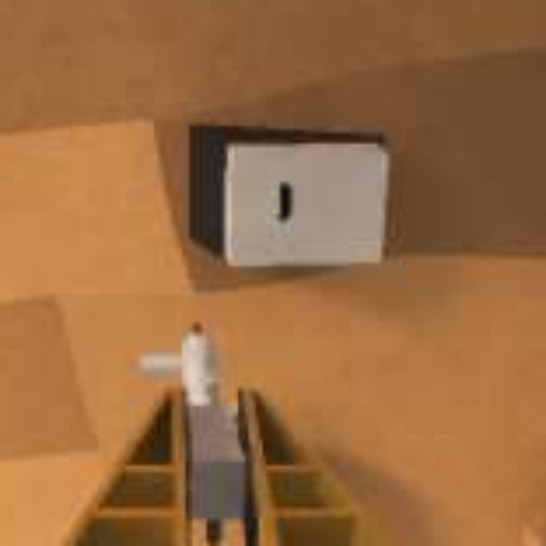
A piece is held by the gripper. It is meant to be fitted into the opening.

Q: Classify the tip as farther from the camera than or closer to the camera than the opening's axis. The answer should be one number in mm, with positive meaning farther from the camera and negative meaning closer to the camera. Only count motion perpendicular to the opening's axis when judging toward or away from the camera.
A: 15.4

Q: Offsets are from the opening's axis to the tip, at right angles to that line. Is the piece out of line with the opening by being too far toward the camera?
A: No

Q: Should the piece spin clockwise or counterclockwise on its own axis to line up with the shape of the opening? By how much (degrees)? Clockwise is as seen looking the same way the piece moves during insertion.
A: 0°

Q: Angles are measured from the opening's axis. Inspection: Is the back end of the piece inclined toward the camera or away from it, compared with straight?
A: The back end is inclined 2° toward the camera.
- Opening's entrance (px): [285, 201]
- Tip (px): [196, 337]
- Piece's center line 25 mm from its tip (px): [203, 388]
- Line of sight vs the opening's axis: 19°
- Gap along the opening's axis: 19.1 mm
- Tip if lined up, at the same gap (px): [300, 228]
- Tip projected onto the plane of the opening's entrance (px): [190, 303]
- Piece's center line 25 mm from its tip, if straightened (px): [207, 391]
